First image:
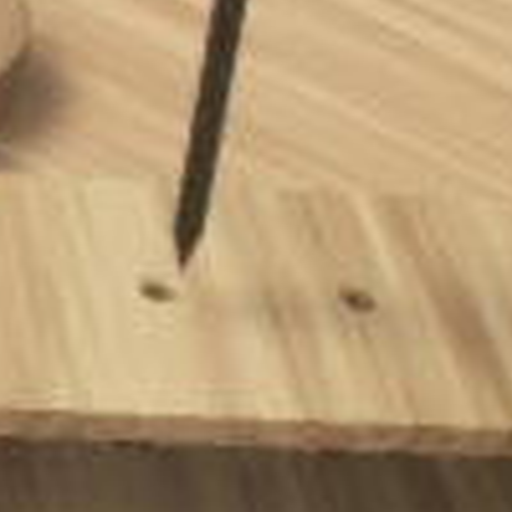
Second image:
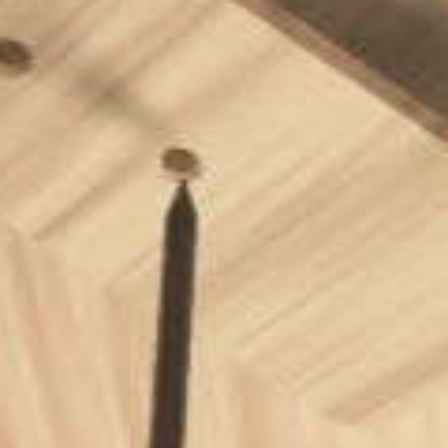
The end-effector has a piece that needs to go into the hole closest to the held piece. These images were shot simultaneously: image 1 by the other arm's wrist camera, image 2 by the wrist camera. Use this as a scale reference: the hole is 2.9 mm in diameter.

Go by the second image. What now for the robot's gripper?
Swing the piece's rear end 3° left, pivoting on its tip. Shift the piece 0.6 mm left and 2.0 mm away from the camera. Then guide it straight in.
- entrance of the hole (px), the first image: [162, 287]
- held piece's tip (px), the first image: [181, 268]
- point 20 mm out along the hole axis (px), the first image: [209, 77]
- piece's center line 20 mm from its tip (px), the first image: [220, 56]
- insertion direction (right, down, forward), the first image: [-0.11, 0.79, 0.60]
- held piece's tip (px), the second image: [183, 181]
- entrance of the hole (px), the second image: [177, 165]
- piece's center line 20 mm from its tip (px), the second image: [170, 387]
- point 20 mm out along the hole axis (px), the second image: [150, 363]
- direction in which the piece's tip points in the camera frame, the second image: [0.10, -0.72, 0.69]
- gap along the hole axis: 3.4 mm
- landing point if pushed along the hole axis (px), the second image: [188, 149]
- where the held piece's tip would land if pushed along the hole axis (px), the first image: [173, 302]
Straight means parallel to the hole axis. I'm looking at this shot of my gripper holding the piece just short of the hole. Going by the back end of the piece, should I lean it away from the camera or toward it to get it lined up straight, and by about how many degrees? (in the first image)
Away from the camera, 2°
